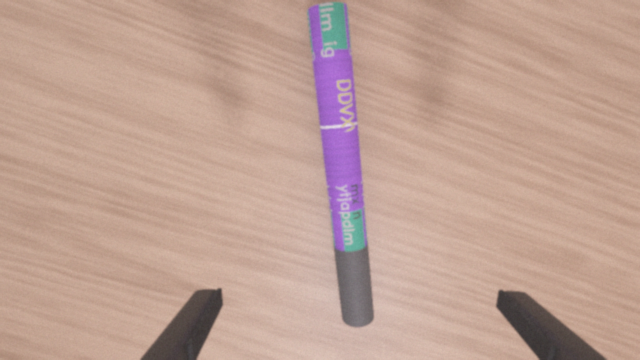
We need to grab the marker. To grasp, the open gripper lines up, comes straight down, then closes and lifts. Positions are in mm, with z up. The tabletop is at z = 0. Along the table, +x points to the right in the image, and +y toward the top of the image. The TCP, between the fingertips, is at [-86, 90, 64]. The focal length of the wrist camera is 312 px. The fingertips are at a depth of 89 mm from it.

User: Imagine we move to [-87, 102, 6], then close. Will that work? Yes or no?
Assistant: Yes
